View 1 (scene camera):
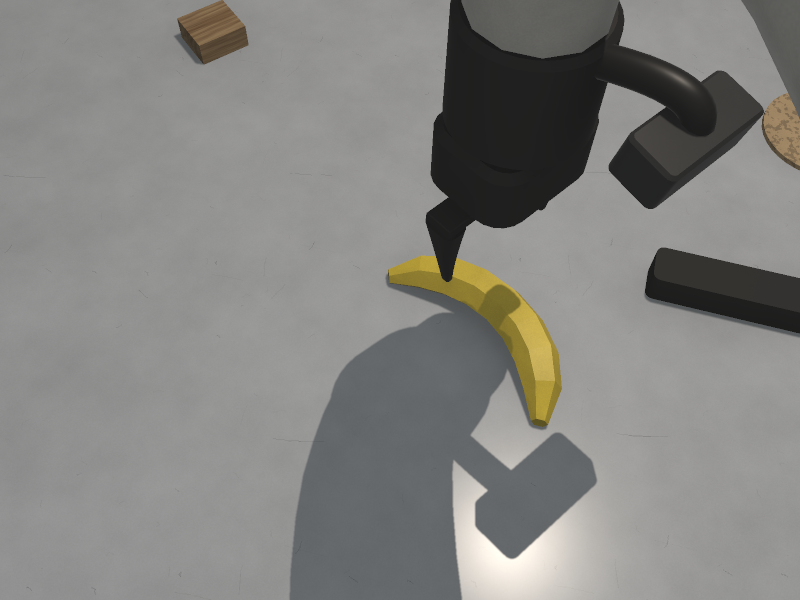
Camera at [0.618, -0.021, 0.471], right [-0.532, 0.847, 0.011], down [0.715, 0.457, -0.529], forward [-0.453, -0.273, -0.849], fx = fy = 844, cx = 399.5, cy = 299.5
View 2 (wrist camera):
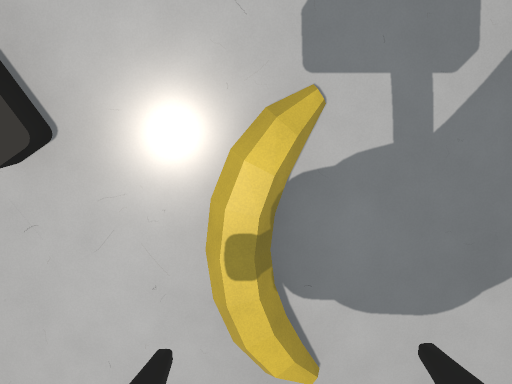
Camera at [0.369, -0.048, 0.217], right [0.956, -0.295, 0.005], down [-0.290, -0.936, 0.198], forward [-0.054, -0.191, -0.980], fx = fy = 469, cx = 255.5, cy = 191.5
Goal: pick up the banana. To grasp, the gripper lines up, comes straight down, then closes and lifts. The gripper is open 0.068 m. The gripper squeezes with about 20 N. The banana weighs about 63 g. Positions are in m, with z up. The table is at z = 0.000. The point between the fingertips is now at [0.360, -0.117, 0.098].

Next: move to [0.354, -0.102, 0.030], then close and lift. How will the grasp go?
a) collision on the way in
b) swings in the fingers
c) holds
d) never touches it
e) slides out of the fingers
d
